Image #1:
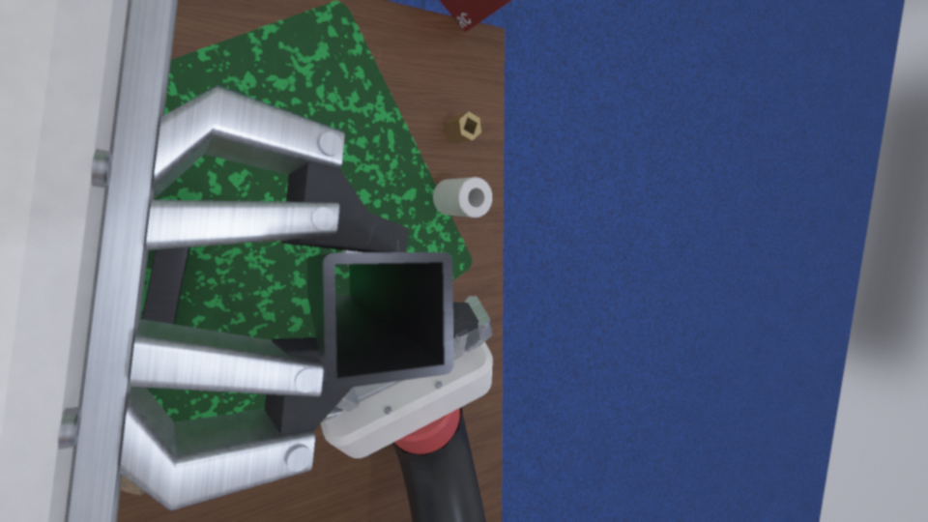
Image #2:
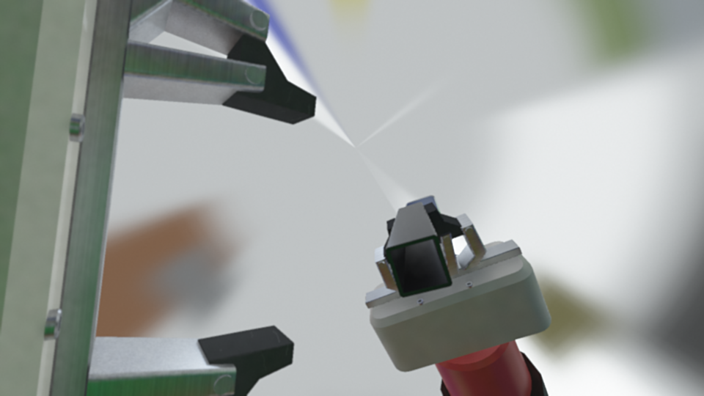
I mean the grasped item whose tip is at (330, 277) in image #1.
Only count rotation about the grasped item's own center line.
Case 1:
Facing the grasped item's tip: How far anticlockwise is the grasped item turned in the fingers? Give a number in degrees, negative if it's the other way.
-6
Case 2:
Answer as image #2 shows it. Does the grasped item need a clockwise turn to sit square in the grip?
No
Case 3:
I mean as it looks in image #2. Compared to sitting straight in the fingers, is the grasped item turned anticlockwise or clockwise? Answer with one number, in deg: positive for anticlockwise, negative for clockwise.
-6
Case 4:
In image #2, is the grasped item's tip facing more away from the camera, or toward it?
Toward
